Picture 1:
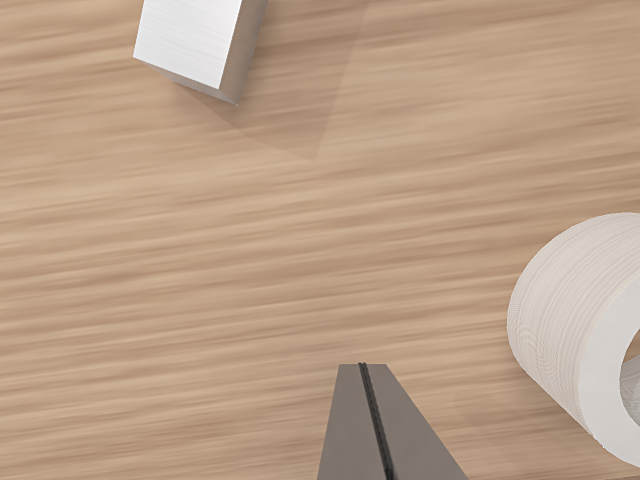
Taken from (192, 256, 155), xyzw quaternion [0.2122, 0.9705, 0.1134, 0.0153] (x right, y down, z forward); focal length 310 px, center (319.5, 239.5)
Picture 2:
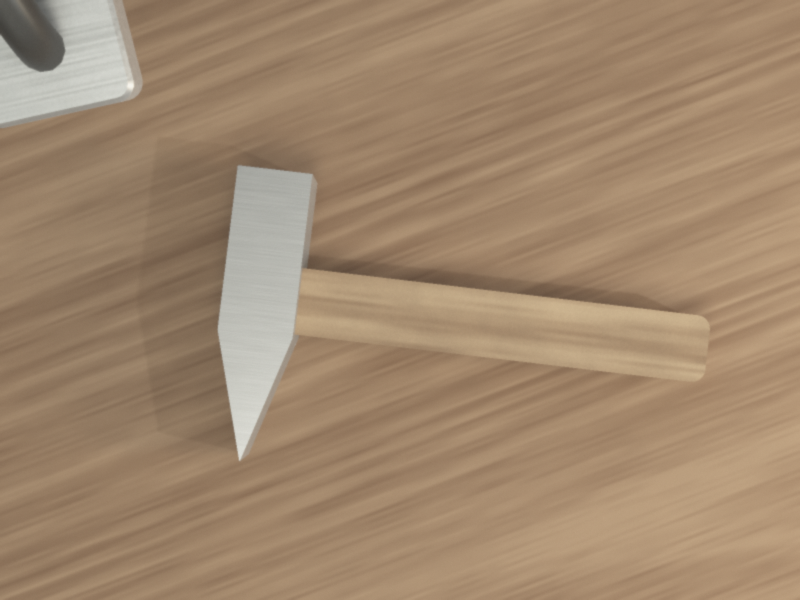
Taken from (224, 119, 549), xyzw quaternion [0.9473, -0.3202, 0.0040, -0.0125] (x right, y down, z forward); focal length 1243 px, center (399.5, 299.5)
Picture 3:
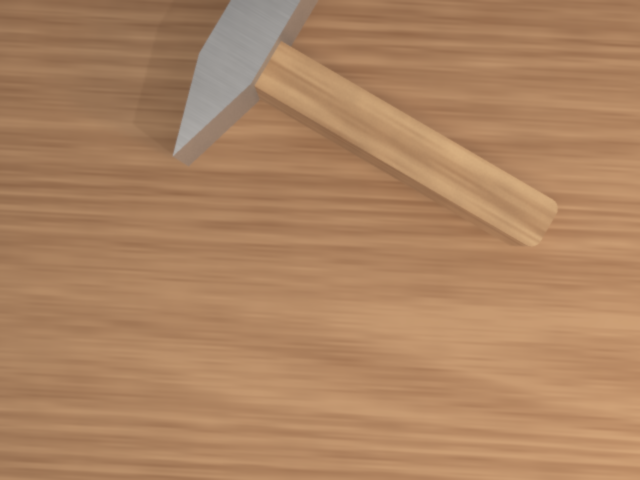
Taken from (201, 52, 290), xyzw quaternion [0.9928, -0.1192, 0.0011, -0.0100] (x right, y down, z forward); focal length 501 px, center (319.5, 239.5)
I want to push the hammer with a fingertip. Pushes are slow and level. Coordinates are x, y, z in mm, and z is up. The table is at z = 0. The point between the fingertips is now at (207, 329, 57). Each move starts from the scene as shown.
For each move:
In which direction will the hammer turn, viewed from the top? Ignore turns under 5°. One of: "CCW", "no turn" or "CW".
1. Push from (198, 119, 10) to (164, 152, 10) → CW
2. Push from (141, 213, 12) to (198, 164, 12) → no turn
